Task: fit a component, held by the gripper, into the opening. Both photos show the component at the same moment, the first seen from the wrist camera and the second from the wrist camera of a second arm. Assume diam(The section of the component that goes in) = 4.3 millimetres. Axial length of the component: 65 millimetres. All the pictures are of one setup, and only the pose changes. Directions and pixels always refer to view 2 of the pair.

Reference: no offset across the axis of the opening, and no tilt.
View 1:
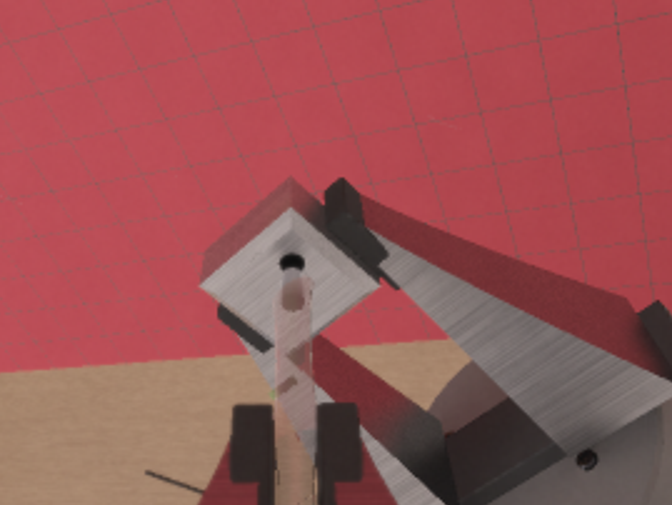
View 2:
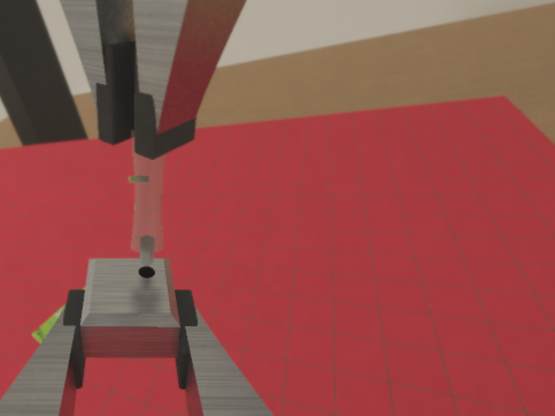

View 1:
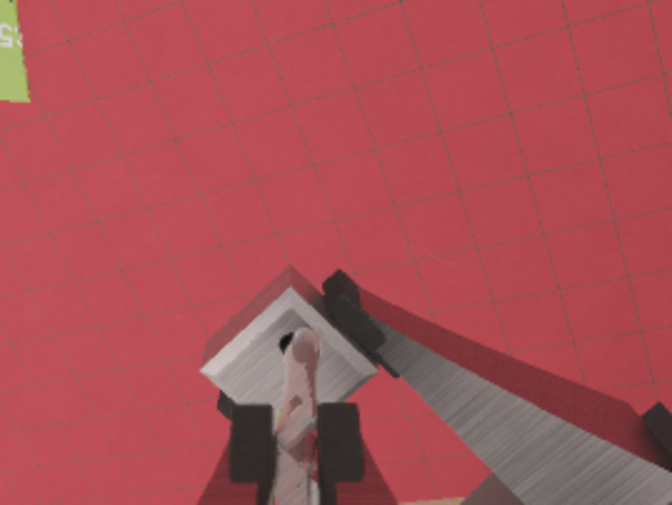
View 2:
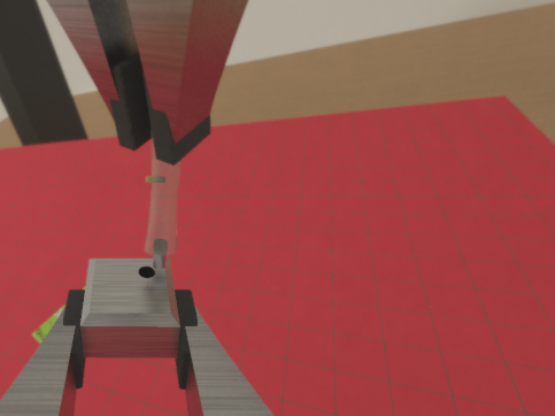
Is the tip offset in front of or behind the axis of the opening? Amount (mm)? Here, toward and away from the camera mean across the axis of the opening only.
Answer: 0.6 mm behind
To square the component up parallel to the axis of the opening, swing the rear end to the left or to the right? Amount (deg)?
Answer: 1° left
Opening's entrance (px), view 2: [146, 271]
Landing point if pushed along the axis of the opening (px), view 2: [158, 271]

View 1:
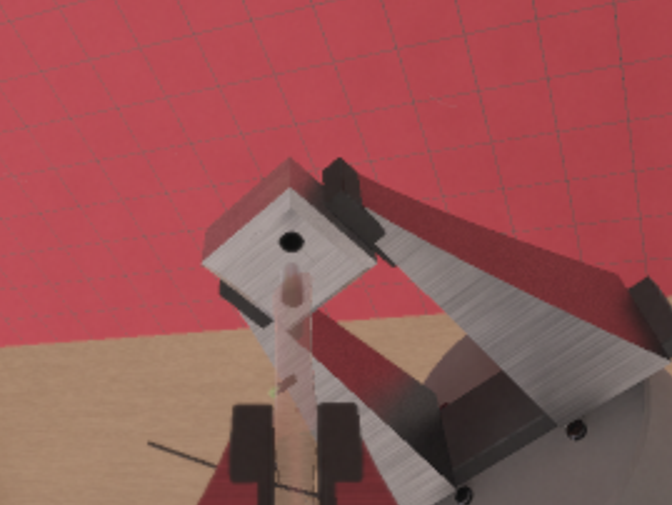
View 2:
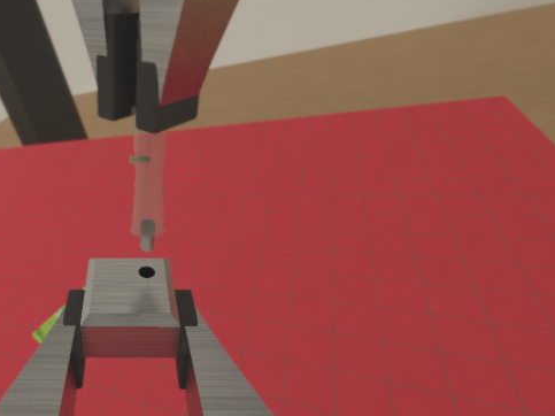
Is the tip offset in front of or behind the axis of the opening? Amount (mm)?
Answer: 0.1 mm behind
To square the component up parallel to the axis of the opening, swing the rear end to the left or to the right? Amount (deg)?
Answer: 0°
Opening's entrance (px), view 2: [146, 271]
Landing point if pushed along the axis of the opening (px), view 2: [147, 271]

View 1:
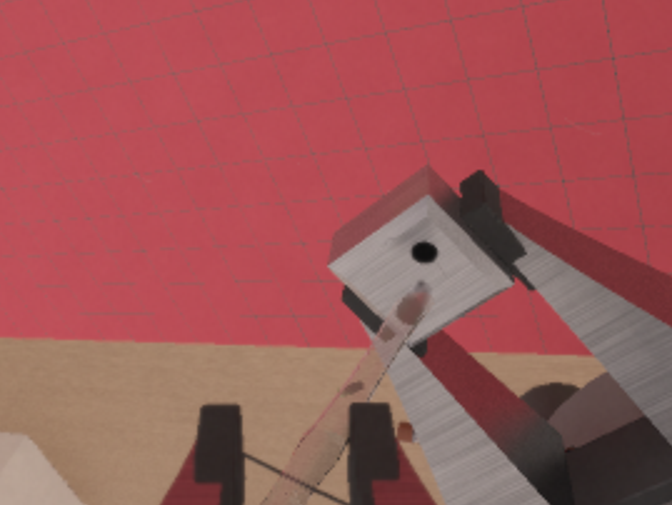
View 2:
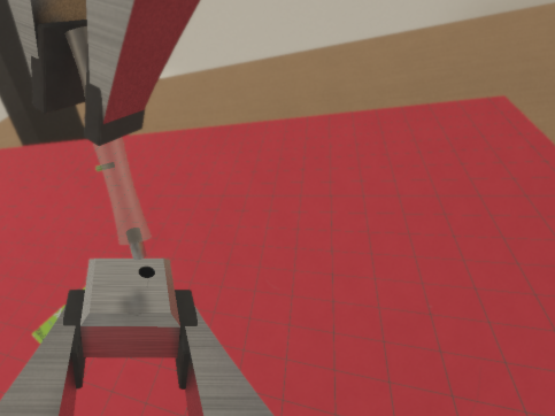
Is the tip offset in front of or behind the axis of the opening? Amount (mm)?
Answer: 2.3 mm in front
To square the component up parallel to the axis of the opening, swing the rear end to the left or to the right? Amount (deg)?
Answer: 15° right
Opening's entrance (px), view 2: [146, 271]
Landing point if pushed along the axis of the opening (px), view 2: [139, 277]

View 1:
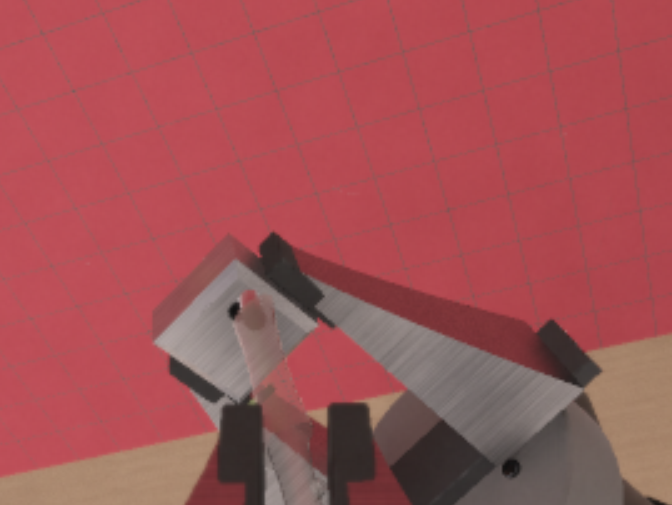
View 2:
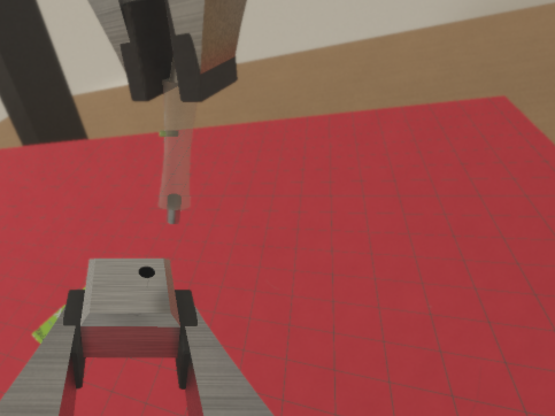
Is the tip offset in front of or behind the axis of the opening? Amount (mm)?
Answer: 8.6 mm behind
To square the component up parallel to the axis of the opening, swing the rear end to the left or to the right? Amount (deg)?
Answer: 0°
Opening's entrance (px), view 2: [146, 271]
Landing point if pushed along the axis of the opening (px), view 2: [170, 255]
